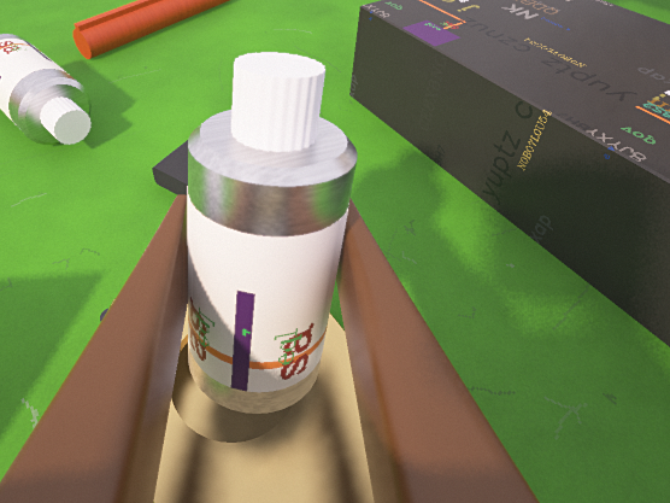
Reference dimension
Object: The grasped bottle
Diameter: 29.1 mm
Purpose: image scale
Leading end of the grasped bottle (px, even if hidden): (253, 359)
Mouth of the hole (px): (234, 370)
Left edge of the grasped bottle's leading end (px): (197, 362)
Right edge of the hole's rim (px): (299, 361)
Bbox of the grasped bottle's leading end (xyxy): [197, 317, 309, 410]
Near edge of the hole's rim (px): (240, 441)
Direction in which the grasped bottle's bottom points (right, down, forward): [-0.07, 0.89, 0.46]
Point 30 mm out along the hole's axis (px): (225, 297)
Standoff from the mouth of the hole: 5.2 mm
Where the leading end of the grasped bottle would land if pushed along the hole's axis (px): (254, 370)
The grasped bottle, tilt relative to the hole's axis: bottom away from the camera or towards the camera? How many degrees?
Towards, 14 degrees
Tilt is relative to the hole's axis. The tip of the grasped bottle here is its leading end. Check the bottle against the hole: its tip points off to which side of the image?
Left
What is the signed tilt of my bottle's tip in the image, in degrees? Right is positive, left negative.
-7°
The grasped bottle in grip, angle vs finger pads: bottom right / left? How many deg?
Left, 5 degrees
